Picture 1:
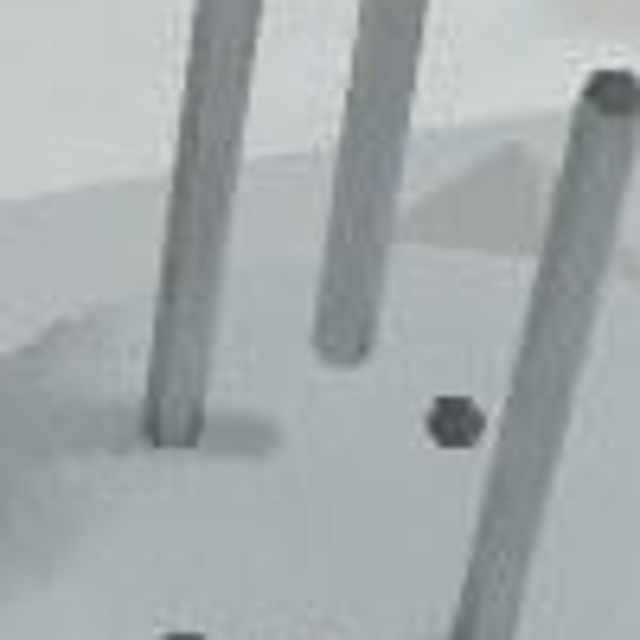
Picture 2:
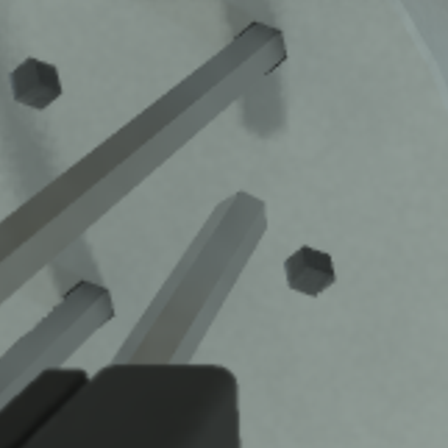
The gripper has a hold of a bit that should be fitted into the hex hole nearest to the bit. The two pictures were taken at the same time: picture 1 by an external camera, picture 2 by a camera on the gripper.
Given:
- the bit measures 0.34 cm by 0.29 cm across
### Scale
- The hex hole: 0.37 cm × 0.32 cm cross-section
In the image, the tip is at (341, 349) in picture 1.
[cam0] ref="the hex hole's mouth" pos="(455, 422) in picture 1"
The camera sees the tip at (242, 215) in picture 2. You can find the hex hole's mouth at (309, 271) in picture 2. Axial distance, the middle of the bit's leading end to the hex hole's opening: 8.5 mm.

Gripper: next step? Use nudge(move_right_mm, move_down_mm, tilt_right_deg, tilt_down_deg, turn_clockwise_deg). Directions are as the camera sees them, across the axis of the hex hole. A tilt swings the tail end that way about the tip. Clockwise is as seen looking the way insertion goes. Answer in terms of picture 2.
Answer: nudge(1.4, 7.0, -7, 1, -9)
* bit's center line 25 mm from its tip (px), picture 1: (387, 47)
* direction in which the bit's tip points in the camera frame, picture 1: [0.11, 0.61, 0.79]
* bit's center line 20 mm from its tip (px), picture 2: (165, 338)
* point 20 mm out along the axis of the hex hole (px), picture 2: (209, 398)
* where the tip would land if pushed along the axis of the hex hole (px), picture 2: (283, 172)
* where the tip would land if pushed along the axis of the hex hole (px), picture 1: (327, 428)
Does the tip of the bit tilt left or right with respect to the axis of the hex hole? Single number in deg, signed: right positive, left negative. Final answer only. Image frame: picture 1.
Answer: 1
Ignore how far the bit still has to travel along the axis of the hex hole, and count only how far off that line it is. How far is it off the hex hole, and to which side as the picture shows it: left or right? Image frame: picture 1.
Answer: 6.8 mm to the left
